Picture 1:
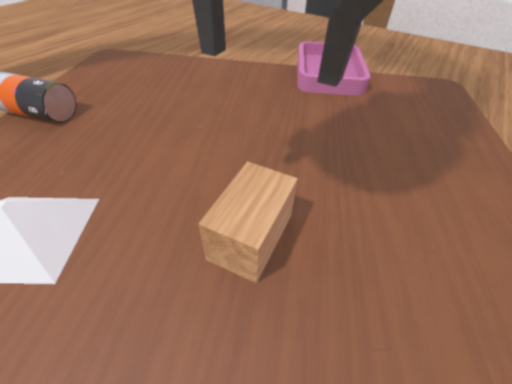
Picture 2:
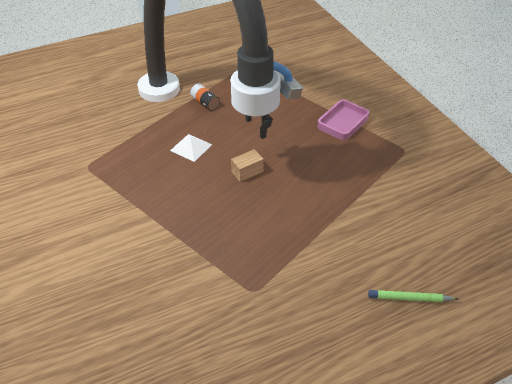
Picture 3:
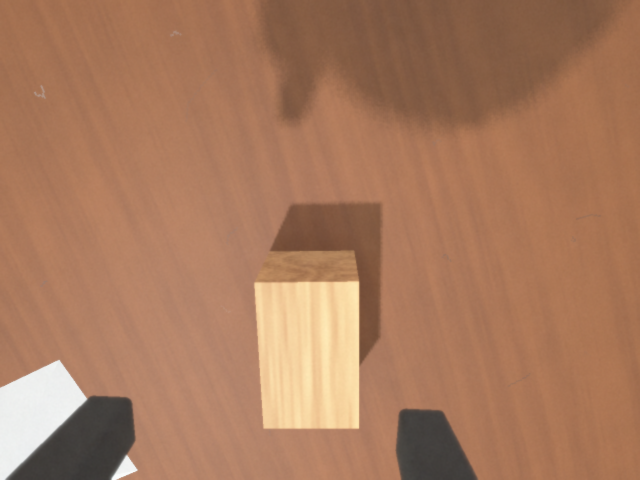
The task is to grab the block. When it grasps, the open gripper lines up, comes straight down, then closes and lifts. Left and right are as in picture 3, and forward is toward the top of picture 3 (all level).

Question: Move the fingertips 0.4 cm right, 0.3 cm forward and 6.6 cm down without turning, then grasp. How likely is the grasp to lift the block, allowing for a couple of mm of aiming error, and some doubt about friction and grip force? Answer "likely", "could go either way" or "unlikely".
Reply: likely

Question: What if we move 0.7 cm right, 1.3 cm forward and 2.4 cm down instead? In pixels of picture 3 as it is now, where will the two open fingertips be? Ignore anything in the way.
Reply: (207, 300) and (417, 308)

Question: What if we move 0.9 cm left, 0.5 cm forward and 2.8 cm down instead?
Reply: (146, 325) and (343, 333)

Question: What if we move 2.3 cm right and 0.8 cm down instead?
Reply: (270, 395) and (512, 405)

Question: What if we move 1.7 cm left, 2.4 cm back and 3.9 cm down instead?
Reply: (141, 402) and (309, 409)

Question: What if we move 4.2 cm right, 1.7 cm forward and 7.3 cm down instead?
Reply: (354, 228) and (499, 233)

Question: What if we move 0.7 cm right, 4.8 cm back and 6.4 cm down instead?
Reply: (248, 421) and (384, 427)

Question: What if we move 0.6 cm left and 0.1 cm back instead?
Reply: (101, 427) and (362, 439)
